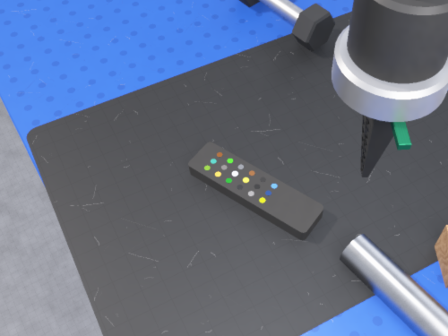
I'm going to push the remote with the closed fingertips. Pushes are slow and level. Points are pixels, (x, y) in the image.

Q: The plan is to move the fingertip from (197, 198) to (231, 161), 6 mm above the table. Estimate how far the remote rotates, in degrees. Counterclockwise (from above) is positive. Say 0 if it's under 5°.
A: -27
